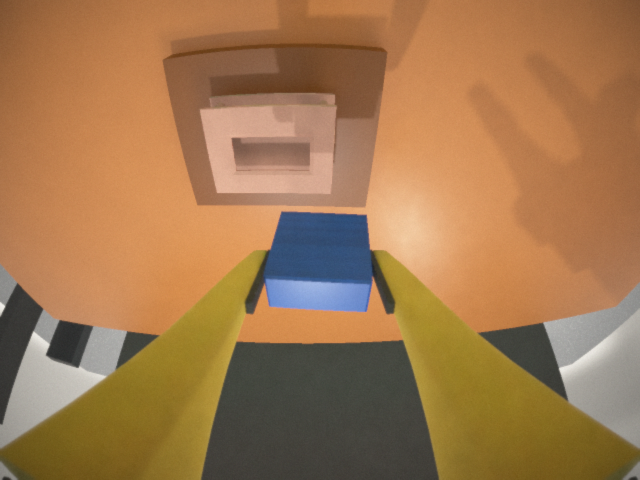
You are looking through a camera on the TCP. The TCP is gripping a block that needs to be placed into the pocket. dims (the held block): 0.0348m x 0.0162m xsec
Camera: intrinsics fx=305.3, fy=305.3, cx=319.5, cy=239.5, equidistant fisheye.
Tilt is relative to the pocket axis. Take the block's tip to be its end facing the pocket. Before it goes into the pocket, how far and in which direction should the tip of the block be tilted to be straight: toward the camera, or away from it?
6° toward the camera
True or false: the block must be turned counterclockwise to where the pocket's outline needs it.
False
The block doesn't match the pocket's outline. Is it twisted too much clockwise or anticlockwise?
anticlockwise
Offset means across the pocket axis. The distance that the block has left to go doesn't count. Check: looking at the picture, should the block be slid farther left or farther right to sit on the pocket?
Farther left
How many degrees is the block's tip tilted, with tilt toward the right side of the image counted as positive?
4°
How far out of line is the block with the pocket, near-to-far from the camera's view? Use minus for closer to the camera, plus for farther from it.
+10.0 mm
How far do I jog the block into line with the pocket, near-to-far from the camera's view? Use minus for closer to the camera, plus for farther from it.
-10.0 mm
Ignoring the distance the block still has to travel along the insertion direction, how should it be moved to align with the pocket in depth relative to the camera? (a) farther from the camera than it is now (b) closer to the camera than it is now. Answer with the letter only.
b
